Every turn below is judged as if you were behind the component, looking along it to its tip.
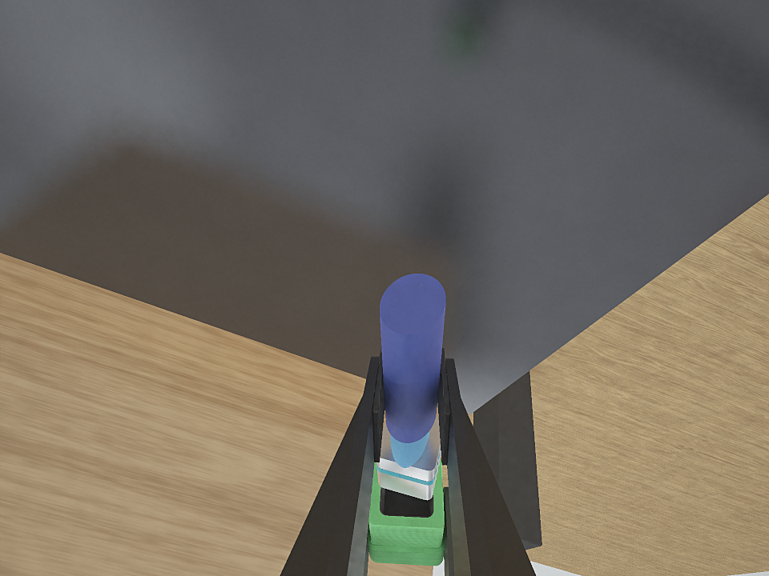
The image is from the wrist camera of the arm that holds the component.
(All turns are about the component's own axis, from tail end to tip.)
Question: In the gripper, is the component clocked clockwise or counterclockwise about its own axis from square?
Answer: Clockwise
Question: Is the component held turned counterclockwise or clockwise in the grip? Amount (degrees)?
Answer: 13° clockwise
